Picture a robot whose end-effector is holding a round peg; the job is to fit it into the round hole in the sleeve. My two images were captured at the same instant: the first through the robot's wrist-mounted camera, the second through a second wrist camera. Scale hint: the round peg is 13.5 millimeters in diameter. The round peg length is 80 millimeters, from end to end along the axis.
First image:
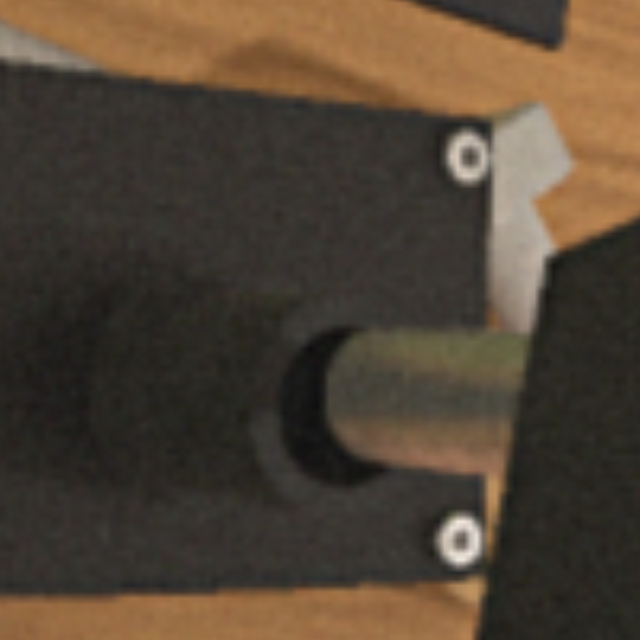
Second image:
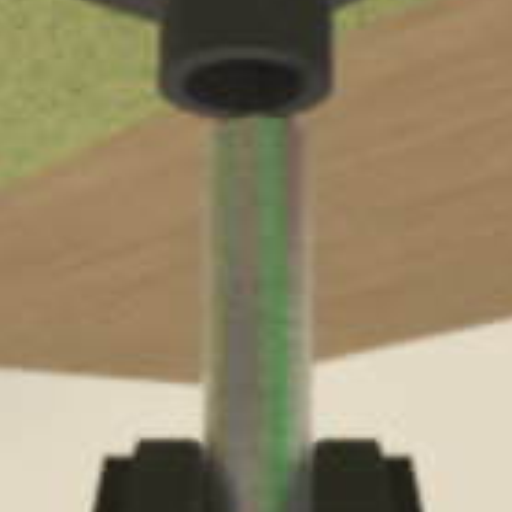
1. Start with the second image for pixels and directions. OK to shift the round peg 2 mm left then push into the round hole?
Yes. It's already straight, so go ahead.
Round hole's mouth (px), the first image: [346, 407]
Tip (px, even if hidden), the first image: [372, 393]
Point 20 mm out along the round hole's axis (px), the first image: [463, 418]
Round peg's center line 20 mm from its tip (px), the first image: [494, 403]
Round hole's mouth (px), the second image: [245, 86]
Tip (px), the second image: [257, 125]
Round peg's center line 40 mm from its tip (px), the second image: [257, 424]
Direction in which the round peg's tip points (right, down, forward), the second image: [0.00, -0.99, 0.16]
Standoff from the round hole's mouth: 5 mm
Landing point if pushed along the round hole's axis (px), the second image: [257, 88]
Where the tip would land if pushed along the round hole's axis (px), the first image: [342, 390]
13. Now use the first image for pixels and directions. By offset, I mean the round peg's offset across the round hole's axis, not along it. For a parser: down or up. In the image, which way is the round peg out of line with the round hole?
up
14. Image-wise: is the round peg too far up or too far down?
Too far up
